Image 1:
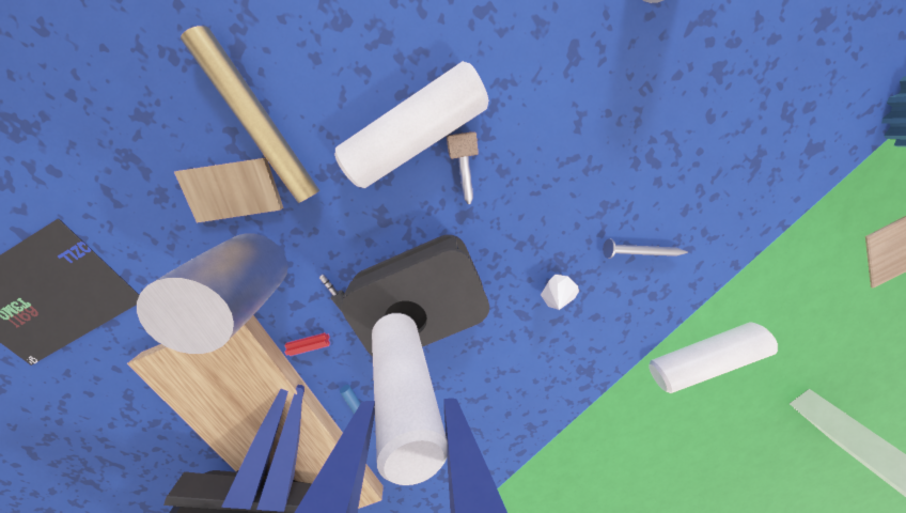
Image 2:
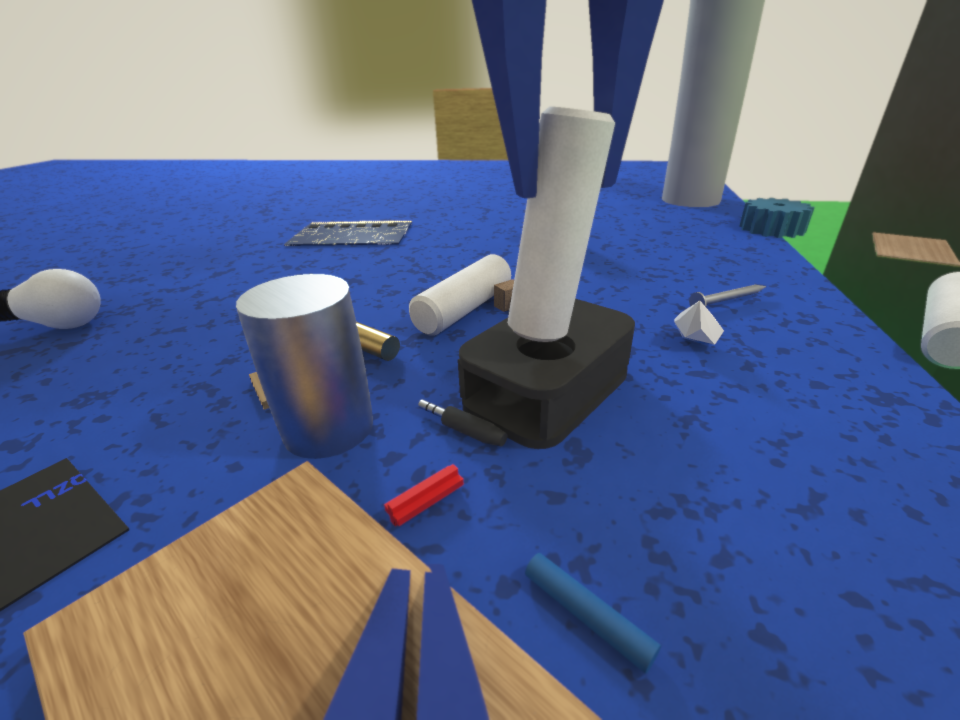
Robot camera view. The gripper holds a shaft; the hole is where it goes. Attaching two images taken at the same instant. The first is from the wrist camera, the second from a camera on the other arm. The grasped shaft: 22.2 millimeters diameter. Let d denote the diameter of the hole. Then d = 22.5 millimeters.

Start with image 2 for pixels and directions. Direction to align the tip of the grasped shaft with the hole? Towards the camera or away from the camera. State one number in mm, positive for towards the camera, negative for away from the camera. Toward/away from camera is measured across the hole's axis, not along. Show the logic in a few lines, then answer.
Image 2: tip at (536, 331), hole at (545, 344)
Image 1: tip at (394, 330), hole at (405, 319)
Let g be the gap along the axis, d the offset away from image 2's camera, and s the offset to the right in image 2
s ≈ -3.6 mm
In image 2 it looks 4.9 mm out along the axis: 0.87 g + 0.5 d + 0.01 s = 4.9
In image 1 it looks 5.9 mm out along the axis: 0.54 g - 0.76 d + 0.36 s = 5.9
Solving: g = 7.9 mm, d = -3.9 mm
Answer: -3.9
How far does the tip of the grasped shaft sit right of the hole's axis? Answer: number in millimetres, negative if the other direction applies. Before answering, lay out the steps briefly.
Tip at (536, 331), hole at (545, 344)
Gap along the axis ≈ 7.9 mm
Pushed straight in, it lands at (535, 349)
Its miss has a component of 9.7 px left
Scale that way ≈ 2.65 px/mm
Offset = 9.7 / 2.65 = 3.7 mm
Answer: -3.7
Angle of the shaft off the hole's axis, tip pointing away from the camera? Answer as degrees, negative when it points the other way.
-6
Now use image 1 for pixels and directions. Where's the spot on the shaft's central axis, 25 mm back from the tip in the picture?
(399, 362)
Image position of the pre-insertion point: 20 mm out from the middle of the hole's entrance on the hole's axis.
(403, 343)
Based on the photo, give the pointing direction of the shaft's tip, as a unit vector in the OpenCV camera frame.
[-0.25, -0.35, 0.90]
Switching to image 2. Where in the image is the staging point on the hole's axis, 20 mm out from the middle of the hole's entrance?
(548, 296)
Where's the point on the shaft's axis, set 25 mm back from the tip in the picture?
(549, 264)
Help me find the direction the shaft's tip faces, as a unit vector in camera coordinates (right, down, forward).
[-0.12, 0.88, 0.46]
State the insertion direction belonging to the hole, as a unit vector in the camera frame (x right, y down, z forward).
[0.03, 0.85, 0.53]
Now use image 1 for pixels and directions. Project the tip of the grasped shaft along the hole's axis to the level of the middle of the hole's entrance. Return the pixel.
(395, 322)
